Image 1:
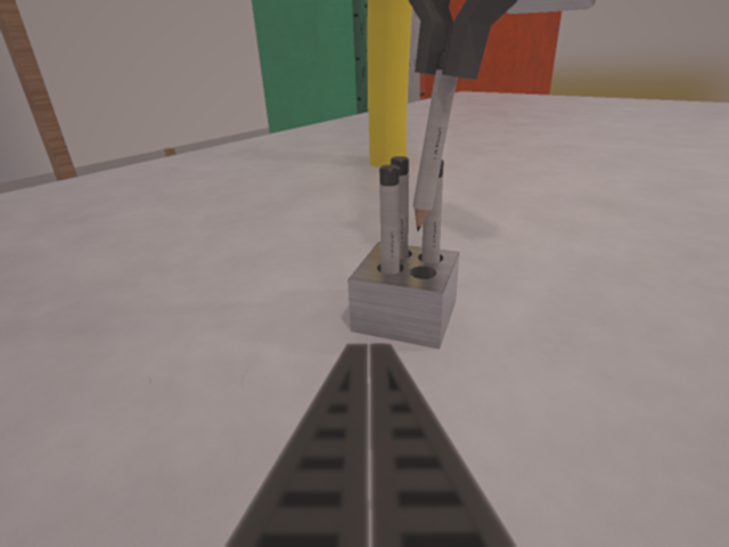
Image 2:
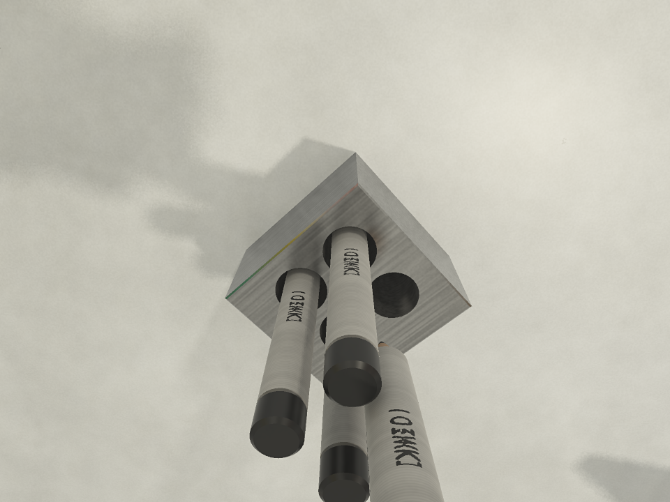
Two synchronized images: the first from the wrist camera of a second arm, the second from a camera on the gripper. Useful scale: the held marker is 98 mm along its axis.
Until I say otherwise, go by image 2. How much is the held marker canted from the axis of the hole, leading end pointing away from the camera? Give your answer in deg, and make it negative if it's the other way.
11
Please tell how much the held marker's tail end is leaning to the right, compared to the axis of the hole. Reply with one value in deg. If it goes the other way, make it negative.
1
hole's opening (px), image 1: (422, 272)
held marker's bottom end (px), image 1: (417, 231)
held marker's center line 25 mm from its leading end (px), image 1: (425, 190)
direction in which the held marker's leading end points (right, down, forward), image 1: [-0.13, 0.92, 0.37]
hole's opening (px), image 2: (392, 295)
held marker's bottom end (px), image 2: (381, 343)
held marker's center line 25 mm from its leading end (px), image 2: (388, 387)
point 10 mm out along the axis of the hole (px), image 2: (395, 311)
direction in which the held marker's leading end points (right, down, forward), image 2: [0.03, -0.24, 0.97]
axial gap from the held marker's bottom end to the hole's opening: 26 mm
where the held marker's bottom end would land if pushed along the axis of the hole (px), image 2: (376, 297)
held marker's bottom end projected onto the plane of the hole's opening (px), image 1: (417, 269)
